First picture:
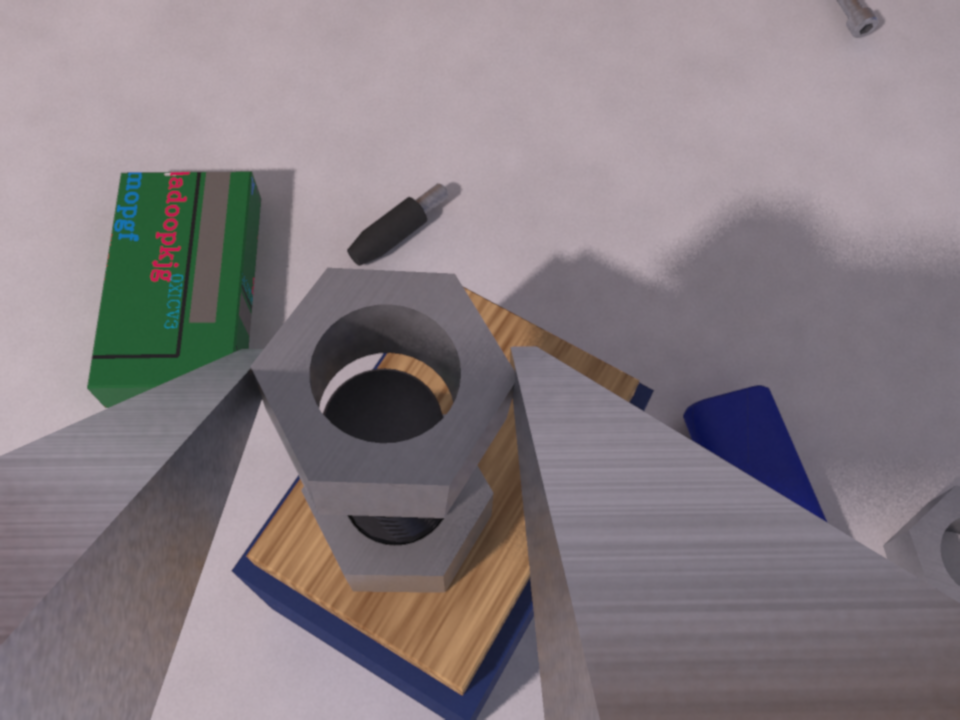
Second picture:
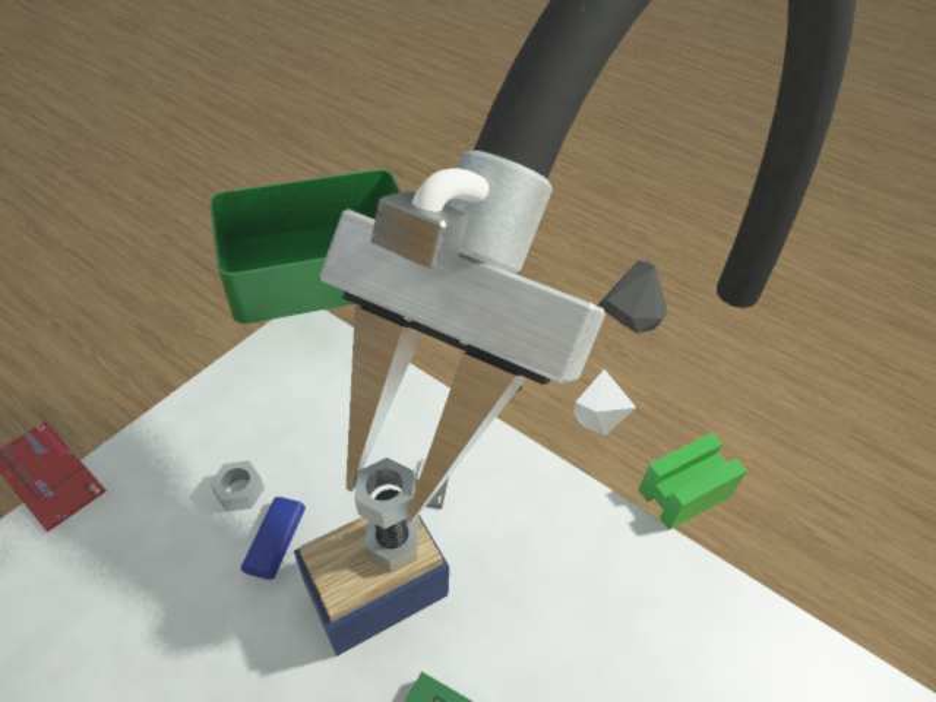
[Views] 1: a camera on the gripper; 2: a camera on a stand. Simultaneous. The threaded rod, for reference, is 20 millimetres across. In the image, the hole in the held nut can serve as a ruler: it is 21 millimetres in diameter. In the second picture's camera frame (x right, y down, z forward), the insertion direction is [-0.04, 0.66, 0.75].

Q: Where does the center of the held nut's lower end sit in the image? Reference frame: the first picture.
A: [387, 415]
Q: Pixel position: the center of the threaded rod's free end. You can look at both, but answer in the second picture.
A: [389, 502]
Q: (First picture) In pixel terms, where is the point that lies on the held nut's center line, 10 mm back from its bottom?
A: [386, 390]
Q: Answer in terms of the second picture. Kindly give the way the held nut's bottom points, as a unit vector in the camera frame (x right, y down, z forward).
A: [0.01, 0.68, 0.73]
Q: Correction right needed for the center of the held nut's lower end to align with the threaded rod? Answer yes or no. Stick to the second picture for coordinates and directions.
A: yes
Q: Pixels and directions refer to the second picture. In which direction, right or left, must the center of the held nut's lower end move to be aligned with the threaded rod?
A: right
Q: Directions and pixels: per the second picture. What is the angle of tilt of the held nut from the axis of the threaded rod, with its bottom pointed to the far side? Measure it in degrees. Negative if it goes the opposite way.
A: -2
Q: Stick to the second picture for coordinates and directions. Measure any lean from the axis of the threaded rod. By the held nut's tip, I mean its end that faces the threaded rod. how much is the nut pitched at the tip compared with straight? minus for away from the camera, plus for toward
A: +2°
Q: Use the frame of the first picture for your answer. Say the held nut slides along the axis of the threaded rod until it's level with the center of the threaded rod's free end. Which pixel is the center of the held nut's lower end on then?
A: [388, 420]
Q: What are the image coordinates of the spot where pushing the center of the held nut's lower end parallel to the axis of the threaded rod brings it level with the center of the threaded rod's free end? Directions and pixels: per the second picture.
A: [387, 502]
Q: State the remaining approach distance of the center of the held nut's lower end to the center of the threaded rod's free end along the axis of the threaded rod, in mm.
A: 2 mm
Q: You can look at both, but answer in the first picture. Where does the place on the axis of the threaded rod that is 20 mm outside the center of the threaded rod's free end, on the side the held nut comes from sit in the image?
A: [370, 373]
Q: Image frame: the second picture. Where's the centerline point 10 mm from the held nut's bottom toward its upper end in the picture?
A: [385, 491]
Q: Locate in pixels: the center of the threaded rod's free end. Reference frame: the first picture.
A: [381, 423]
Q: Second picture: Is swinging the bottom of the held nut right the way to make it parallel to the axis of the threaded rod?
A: no
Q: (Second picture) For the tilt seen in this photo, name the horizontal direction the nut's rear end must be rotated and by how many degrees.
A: Right, 3°
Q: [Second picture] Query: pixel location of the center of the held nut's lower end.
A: [387, 500]
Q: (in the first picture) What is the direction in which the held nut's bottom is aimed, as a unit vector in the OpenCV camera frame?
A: [-0.08, 0.41, 0.91]
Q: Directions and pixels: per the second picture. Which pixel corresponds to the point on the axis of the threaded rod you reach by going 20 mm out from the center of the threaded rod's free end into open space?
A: [387, 485]
